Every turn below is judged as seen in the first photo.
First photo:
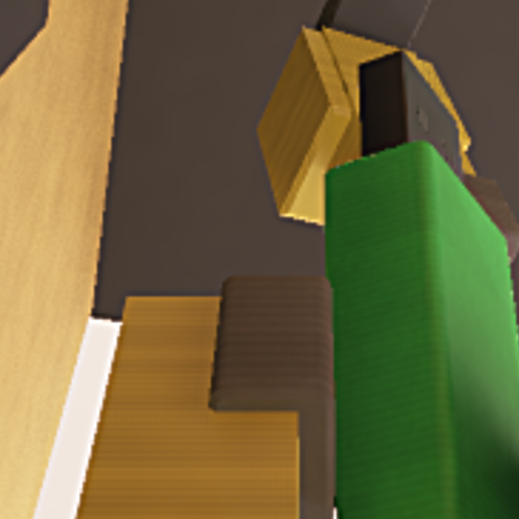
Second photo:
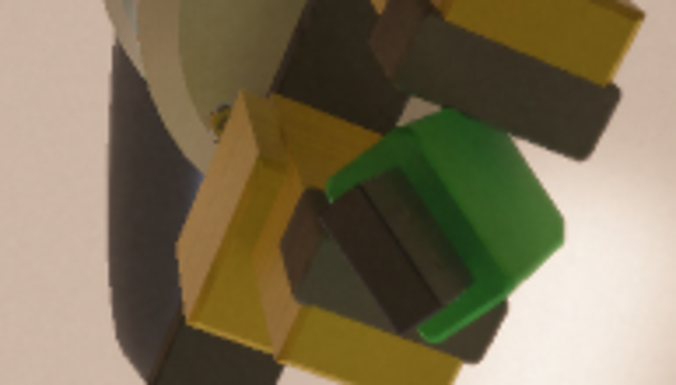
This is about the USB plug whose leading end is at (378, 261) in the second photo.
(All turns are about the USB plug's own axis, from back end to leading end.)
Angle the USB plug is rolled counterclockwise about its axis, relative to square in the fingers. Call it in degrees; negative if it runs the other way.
29
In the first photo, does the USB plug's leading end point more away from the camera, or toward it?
away
